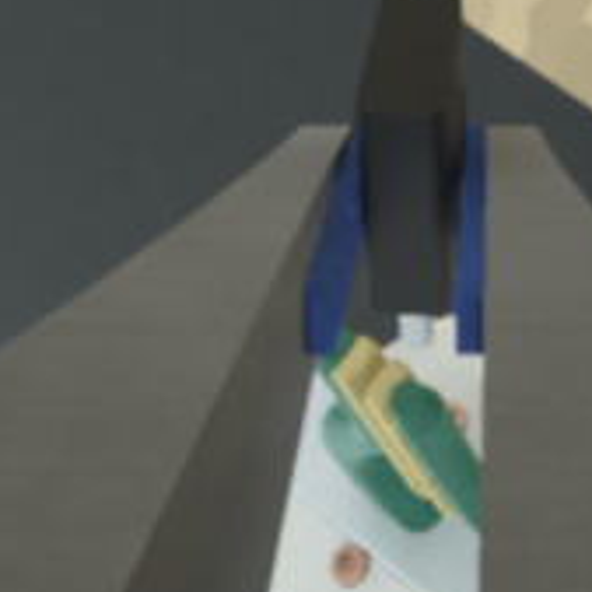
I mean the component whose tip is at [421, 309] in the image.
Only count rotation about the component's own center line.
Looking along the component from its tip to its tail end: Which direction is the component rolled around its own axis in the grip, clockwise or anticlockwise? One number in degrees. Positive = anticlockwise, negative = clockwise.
4
